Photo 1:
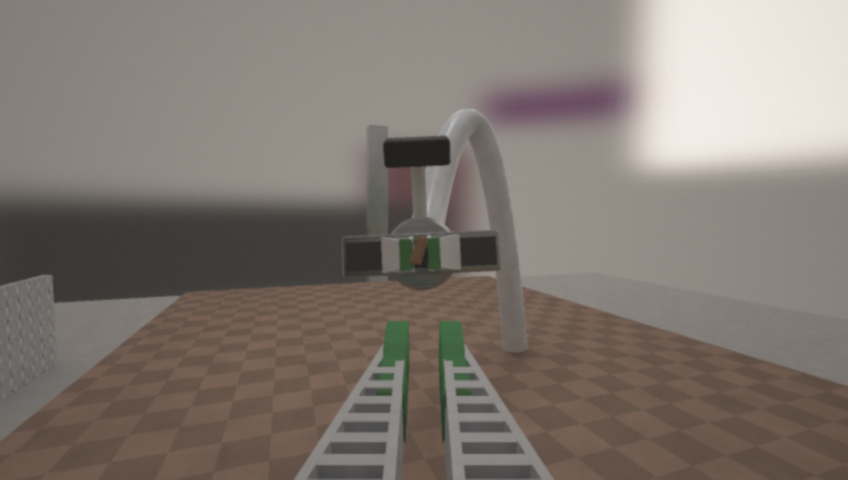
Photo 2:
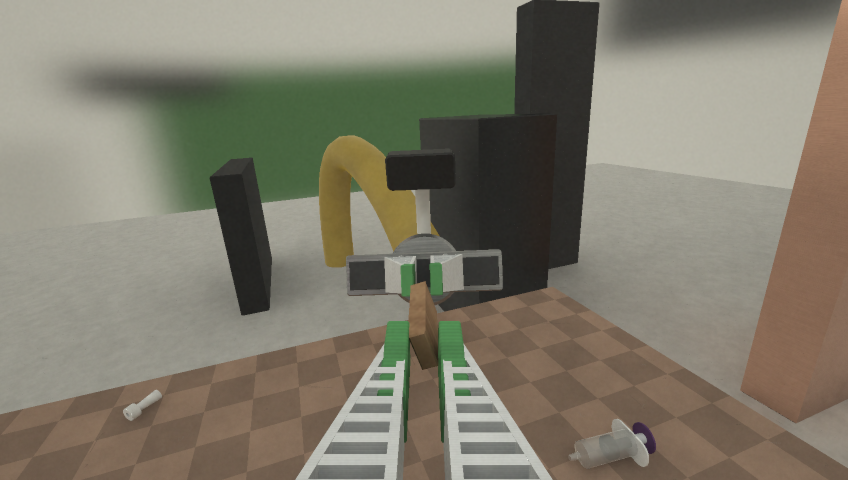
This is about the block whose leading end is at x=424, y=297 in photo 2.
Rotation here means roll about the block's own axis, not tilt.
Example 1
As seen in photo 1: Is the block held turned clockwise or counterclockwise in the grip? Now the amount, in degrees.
19° clockwise
